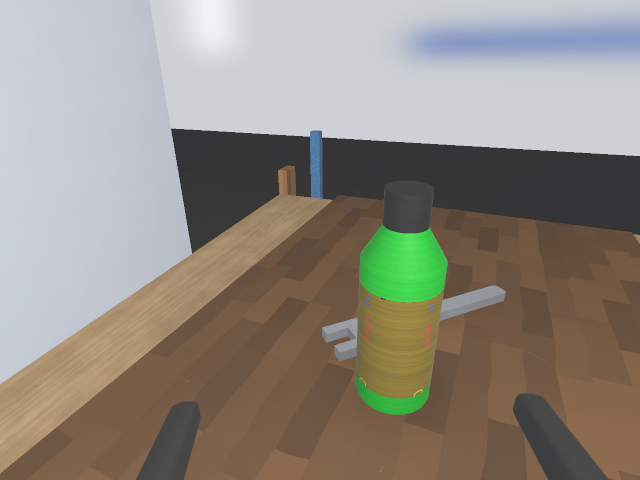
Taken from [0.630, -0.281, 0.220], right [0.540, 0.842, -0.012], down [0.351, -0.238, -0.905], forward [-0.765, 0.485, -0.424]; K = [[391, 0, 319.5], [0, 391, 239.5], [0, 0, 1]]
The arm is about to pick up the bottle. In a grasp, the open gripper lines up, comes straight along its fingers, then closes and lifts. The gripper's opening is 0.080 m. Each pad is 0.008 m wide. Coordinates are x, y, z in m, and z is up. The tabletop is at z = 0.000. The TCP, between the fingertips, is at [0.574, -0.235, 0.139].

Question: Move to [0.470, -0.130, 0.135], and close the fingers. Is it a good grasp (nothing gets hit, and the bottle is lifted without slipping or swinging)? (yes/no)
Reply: yes

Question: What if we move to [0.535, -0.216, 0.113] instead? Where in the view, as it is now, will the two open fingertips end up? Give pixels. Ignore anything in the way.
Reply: [226, 368] and [435, 363]

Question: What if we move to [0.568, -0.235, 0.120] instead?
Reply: [202, 443] and [479, 436]

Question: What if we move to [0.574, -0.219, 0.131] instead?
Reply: [259, 408] and [541, 401]

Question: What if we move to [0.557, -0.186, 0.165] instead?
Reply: [323, 247] and [571, 243]
